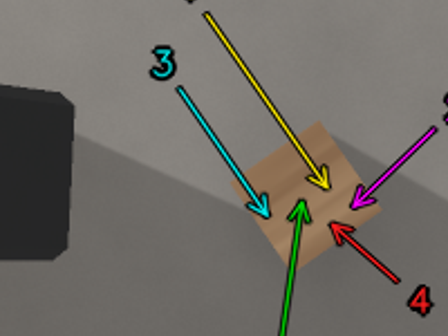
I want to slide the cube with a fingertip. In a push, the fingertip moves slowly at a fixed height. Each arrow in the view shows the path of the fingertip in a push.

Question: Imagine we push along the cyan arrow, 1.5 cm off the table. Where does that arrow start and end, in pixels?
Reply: From (179, 88) to (266, 215)

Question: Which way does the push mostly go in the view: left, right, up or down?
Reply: down

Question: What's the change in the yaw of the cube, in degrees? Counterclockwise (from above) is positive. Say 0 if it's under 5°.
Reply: 36
